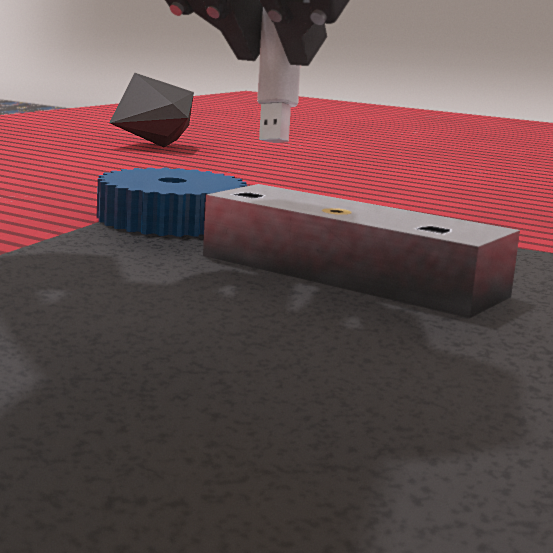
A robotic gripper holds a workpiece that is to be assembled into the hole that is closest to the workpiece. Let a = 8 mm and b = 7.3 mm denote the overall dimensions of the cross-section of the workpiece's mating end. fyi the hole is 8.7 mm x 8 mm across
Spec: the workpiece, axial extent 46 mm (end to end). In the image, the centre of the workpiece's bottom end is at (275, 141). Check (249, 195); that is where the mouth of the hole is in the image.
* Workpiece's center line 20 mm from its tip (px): (279, 80)
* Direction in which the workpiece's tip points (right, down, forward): [-0.06, 1.00, -0.02]
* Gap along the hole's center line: 19.4 mm
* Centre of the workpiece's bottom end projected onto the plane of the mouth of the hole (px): (271, 199)
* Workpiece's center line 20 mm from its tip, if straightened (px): (279, 79)
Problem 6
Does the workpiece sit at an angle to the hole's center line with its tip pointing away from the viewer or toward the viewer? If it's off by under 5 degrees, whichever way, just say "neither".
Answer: Toward
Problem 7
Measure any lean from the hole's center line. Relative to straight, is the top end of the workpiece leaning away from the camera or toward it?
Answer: It leans 16.1 degrees away from the camera.
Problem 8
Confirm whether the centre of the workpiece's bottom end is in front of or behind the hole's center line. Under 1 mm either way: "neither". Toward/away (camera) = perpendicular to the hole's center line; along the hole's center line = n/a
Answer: In front
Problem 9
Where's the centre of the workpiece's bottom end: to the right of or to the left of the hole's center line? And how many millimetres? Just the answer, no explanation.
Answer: 7.3 mm right
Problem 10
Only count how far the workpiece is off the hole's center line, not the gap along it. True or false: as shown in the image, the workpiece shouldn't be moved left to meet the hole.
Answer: False
